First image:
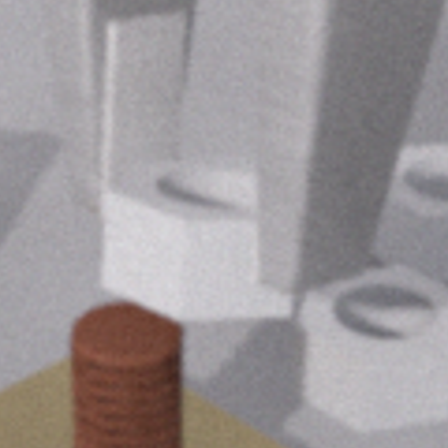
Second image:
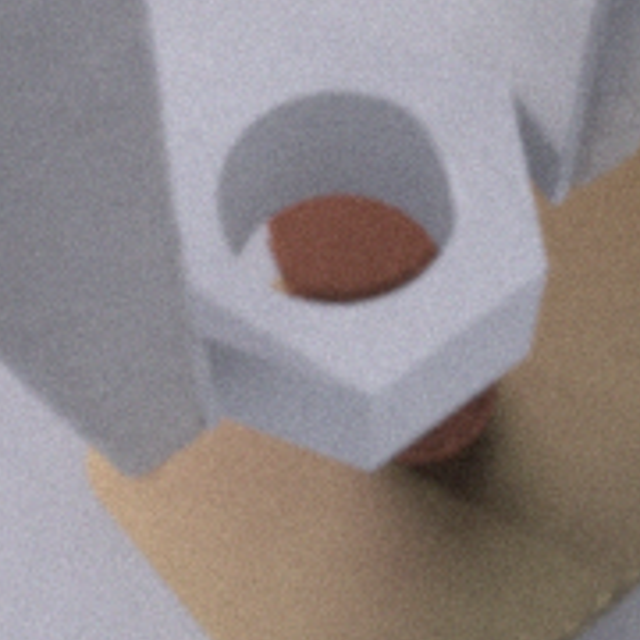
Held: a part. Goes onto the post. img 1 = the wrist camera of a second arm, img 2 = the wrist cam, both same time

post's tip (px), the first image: [126, 328]
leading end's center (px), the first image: [209, 284]
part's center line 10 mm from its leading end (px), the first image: [214, 214]
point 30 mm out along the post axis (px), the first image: [123, 132]
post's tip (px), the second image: [358, 210]
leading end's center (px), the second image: [341, 289]
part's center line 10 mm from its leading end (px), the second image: [338, 222]
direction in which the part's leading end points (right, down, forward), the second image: [0.01, 0.32, 0.95]
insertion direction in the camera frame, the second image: [0.19, 0.39, 0.90]
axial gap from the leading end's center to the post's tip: 6.4 mm
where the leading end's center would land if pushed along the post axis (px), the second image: [357, 332]
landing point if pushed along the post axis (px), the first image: [209, 324]
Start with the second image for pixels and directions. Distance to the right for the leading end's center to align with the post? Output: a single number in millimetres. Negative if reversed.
3.3
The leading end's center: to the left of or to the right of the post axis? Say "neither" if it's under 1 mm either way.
left
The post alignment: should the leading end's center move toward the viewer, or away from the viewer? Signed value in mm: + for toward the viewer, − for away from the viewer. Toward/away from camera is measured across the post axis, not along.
-10.8
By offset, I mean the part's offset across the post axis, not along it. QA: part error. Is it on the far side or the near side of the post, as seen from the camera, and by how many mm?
Near side, 10.8 mm
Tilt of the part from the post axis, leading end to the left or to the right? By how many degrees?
left, 8.9°
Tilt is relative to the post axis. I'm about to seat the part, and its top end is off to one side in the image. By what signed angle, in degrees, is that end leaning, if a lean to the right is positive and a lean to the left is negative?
8.9°
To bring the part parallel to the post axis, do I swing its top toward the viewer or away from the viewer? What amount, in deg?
away, 7.3°
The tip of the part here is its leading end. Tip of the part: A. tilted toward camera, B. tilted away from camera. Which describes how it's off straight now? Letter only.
B
